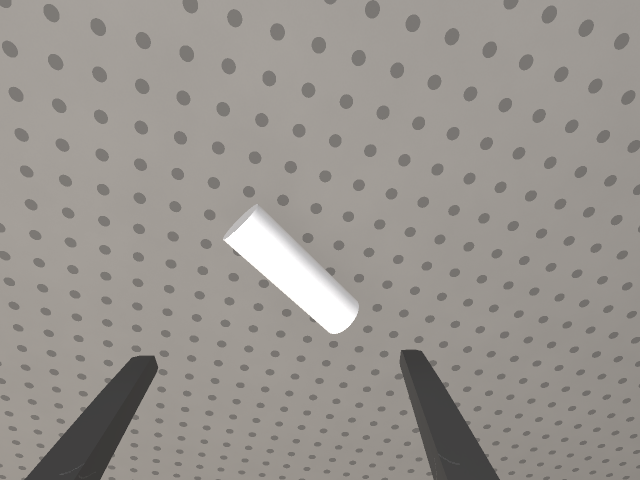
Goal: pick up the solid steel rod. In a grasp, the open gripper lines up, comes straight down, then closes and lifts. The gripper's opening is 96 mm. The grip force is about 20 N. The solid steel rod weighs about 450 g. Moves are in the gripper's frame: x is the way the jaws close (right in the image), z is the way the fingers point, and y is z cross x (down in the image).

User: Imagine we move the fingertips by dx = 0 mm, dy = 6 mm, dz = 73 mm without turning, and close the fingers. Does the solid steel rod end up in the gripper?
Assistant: No.
